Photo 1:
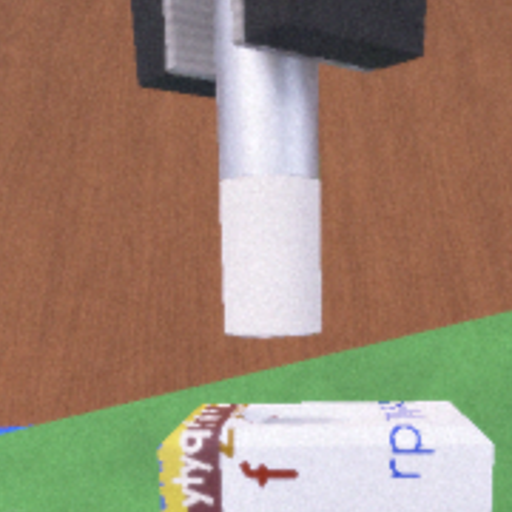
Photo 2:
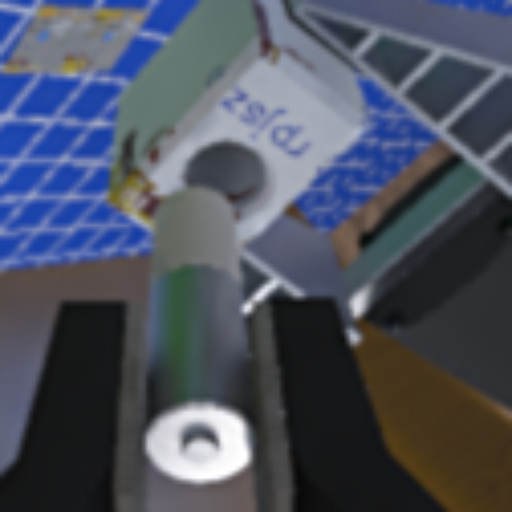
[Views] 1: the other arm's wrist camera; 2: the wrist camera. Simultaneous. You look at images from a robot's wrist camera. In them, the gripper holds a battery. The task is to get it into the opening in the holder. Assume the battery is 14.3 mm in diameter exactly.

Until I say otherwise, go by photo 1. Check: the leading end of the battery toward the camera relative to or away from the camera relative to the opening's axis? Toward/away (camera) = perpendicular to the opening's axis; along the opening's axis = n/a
Away
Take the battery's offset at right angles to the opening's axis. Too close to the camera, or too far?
Too far.
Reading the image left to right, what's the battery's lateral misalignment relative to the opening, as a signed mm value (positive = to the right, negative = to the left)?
-4.1 mm
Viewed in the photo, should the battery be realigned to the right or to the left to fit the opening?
Right
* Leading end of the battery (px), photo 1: (273,334)
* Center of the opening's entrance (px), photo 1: (302,414)
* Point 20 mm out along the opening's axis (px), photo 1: (300,274)
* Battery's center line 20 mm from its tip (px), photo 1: (270,193)
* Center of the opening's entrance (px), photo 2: (225,181)
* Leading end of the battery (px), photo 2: (194,220)
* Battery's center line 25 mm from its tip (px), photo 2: (197,314)
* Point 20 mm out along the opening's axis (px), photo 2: (231,246)
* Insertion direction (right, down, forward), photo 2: [0.00, -0.51, 0.86]
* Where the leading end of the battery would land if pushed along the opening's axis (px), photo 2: (193,185)
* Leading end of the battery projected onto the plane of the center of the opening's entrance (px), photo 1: (275,410)
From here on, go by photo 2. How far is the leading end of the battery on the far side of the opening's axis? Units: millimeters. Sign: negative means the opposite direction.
0.3
